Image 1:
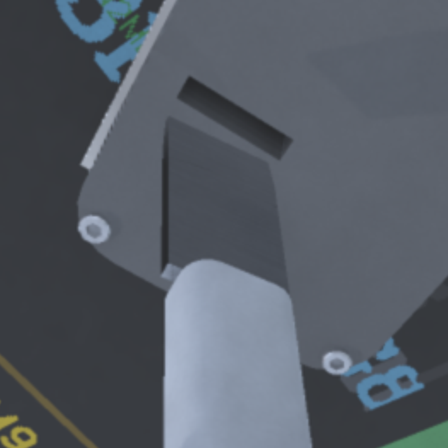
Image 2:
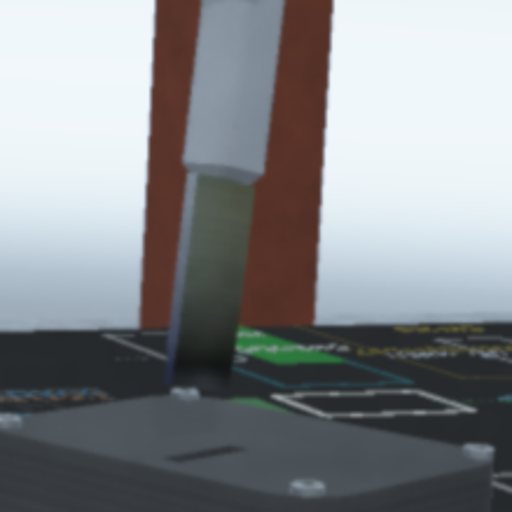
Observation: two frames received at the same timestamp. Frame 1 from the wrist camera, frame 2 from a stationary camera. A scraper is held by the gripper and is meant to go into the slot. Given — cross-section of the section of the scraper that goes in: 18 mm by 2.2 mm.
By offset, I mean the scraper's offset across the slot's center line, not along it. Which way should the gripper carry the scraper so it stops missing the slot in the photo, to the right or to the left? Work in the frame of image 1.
It should carry it to the right.

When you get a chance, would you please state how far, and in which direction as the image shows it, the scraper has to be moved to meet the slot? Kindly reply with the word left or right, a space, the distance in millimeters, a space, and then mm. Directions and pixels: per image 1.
right 1.7 mm

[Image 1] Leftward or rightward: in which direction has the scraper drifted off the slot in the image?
Leftward

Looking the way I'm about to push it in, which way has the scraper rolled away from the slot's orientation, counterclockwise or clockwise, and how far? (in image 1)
Counterclockwise, 2°.

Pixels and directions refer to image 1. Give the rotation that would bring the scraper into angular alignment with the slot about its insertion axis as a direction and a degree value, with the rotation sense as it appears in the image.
clockwise 2 deg

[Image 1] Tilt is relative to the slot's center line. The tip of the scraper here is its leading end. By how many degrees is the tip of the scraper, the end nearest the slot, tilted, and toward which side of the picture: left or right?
10° to the left

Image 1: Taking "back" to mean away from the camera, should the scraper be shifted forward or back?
back

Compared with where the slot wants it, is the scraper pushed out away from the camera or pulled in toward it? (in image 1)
Pulled in
